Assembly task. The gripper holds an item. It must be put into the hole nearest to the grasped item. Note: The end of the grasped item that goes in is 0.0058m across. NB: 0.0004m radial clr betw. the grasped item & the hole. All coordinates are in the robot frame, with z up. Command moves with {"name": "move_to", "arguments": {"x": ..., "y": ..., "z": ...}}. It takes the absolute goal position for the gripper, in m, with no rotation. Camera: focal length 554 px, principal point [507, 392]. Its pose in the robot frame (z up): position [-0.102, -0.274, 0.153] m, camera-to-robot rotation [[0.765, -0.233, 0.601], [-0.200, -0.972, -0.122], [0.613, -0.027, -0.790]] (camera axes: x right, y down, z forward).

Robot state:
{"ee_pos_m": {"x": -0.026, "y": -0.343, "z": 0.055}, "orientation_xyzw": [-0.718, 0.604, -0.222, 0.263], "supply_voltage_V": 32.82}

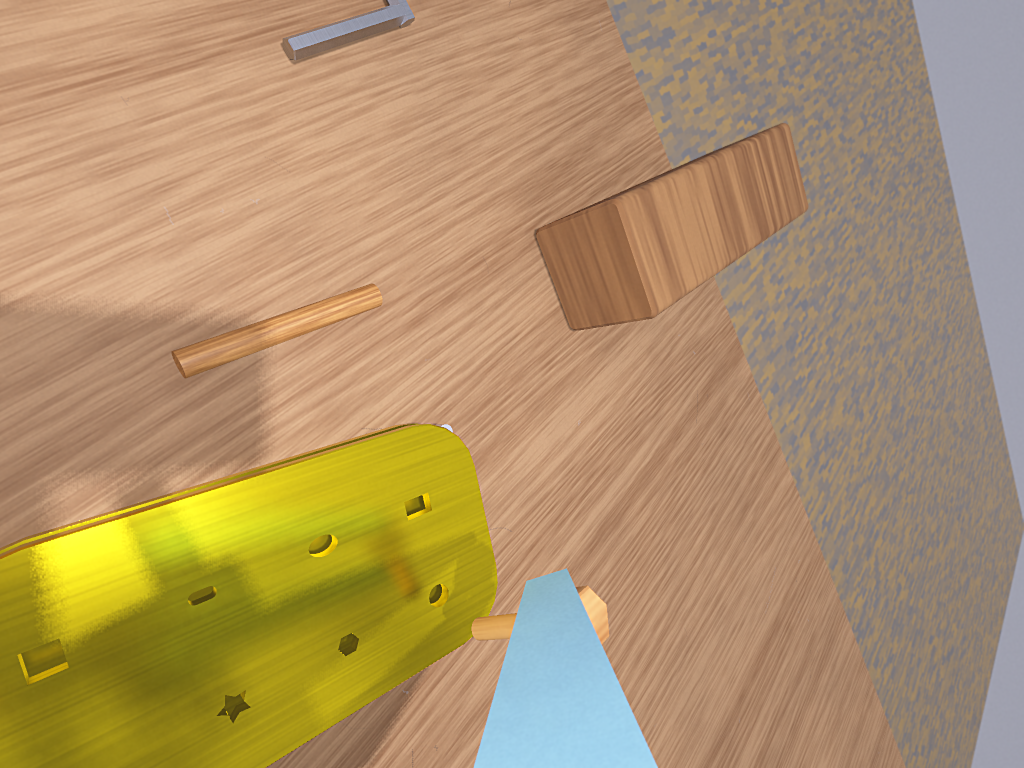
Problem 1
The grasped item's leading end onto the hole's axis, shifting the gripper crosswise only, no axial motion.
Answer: {"name": "move_to", "arguments": {"x": -0.027, "y": -0.338, "z": 0.055}}
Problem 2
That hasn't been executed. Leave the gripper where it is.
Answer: {"name": "move_to", "arguments": {"x": -0.026, "y": -0.343, "z": 0.055}}
